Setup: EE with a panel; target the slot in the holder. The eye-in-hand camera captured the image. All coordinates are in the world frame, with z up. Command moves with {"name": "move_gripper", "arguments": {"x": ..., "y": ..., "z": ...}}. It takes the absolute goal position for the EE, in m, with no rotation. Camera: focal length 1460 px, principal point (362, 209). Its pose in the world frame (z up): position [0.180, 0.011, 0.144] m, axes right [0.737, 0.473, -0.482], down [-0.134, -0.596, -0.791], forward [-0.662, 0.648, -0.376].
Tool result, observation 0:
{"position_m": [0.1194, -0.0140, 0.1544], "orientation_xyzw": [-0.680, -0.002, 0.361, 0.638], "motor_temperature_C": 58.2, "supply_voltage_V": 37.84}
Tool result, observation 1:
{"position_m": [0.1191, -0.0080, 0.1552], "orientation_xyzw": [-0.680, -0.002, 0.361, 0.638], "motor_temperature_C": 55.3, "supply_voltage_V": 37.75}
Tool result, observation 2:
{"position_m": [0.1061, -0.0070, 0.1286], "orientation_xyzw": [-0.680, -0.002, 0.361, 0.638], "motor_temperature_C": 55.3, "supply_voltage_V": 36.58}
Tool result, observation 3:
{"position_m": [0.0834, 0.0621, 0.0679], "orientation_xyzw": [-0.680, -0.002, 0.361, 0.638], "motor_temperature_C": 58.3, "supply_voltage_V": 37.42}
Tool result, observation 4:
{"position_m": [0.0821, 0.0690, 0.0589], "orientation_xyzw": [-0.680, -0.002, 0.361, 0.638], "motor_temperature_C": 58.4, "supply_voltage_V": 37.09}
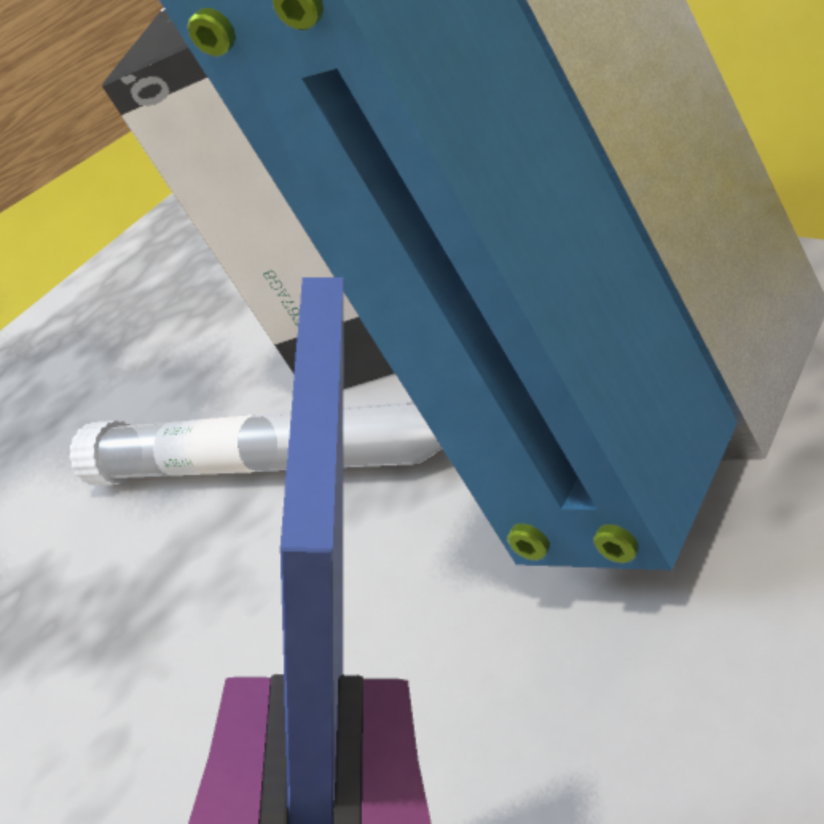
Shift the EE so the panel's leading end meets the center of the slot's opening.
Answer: {"name": "move_gripper", "arguments": {"x": 0.0811, "y": 0.1055, "z": 0.0609}}

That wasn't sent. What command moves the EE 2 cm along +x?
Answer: {"name": "move_gripper", "arguments": {"x": 0.1021, "y": 0.0690, "z": 0.0589}}

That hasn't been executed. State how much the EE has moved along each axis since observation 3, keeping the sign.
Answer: [-0.0013, 0.0069, -0.0090]

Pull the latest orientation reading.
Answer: [-0.680, -0.002, 0.361, 0.638]

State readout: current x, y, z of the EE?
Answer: [0.0821, 0.0690, 0.0589]
